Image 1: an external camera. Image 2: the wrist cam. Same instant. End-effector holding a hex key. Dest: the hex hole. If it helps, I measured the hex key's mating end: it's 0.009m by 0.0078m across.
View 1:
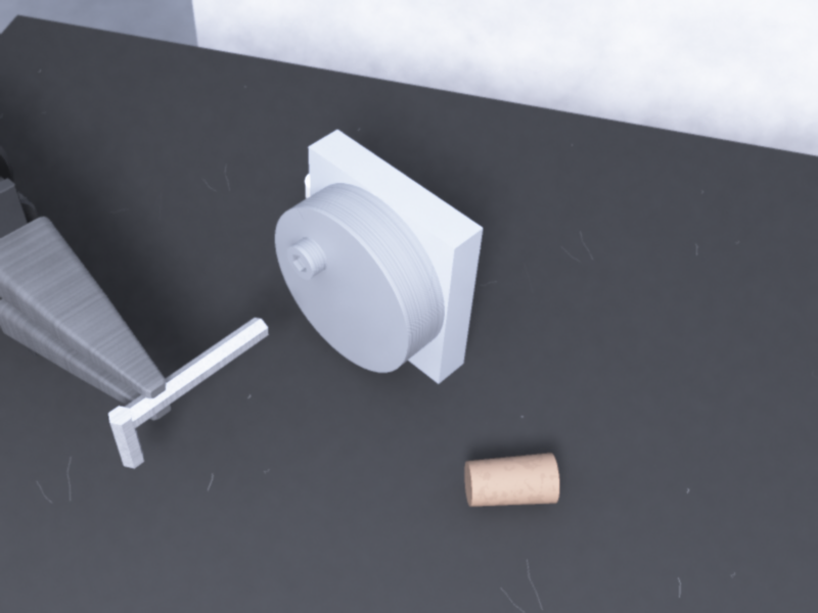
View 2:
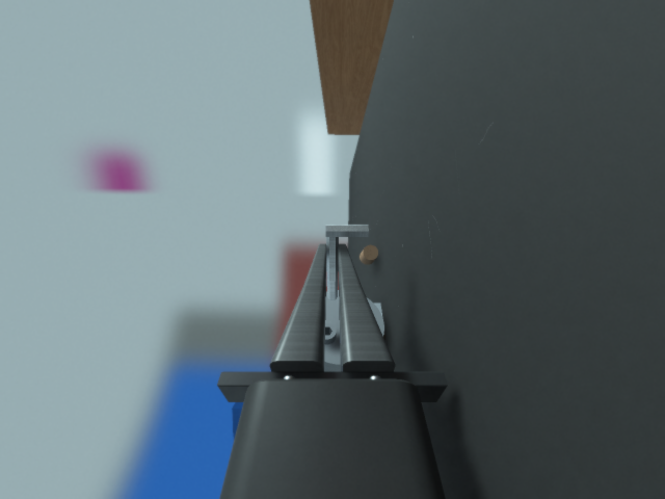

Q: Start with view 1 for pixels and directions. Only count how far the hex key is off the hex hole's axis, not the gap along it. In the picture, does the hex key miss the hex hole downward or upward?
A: It misses downward in the picture.
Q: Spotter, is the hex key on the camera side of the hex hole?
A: Yes
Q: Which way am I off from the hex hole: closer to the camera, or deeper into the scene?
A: Closer to the camera.
